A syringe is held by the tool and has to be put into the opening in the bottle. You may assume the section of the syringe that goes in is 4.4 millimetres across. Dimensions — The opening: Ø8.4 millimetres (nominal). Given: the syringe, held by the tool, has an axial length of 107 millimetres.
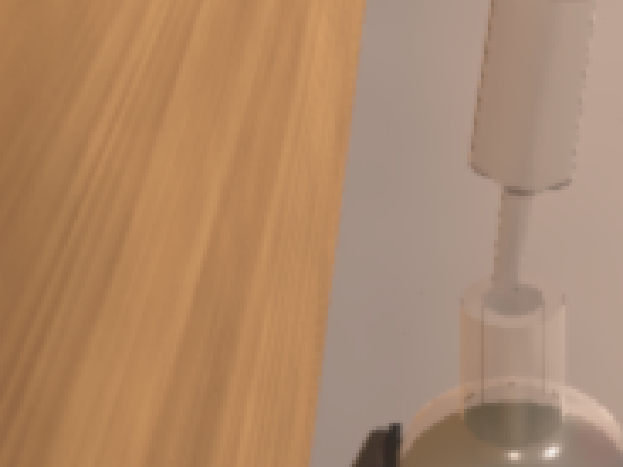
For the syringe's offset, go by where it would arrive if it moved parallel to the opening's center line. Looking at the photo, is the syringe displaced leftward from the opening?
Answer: Yes
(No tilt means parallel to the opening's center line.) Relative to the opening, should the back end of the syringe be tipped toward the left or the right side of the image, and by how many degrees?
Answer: Toward the left side, 8 degrees
